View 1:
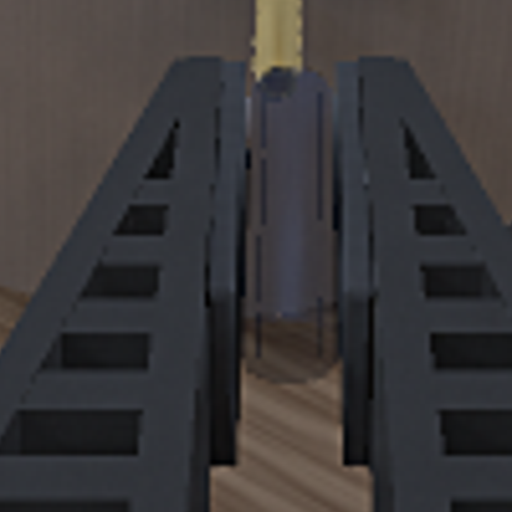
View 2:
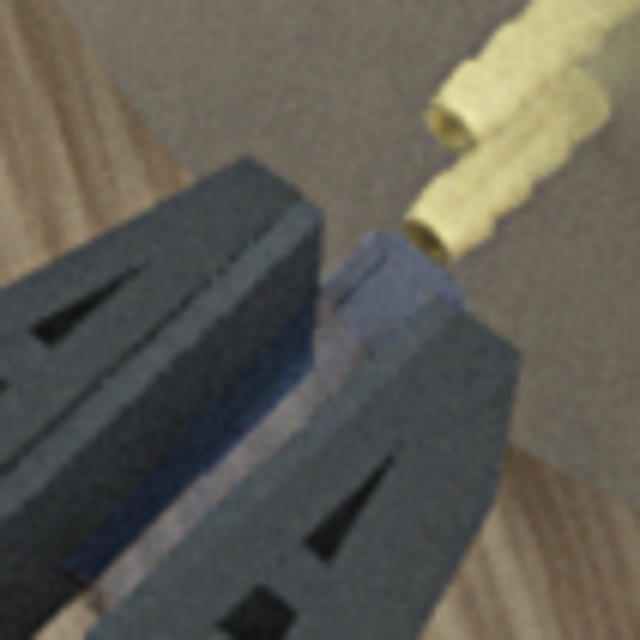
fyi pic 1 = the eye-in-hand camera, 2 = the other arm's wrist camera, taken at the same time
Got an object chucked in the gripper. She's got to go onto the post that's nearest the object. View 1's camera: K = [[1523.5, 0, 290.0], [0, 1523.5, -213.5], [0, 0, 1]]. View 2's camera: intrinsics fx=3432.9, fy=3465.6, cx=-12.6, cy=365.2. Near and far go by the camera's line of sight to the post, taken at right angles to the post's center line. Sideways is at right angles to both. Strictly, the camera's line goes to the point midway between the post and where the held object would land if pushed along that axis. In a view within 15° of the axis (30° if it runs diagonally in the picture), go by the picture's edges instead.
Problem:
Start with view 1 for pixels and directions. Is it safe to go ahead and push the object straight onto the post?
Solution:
No. Swing the object's rear end 11° towards the camera, pivoting on its leading end. Move the object 1.3 mm left. Then guide it straight on.
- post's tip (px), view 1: [277, 83]
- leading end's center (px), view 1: [292, 96]
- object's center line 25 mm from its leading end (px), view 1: [288, 351]
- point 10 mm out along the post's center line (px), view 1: [276, 153]
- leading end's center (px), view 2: [423, 275]
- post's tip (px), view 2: [425, 241]
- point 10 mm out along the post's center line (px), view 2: [305, 356]
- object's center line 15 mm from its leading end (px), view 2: [240, 475]
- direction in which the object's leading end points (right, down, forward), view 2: [0.68, -0.71, 0.21]
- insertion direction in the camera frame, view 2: [0.69, -0.62, 0.38]
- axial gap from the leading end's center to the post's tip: 1.6 mm
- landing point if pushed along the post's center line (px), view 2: [443, 256]
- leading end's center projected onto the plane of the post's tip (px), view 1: [292, 85]
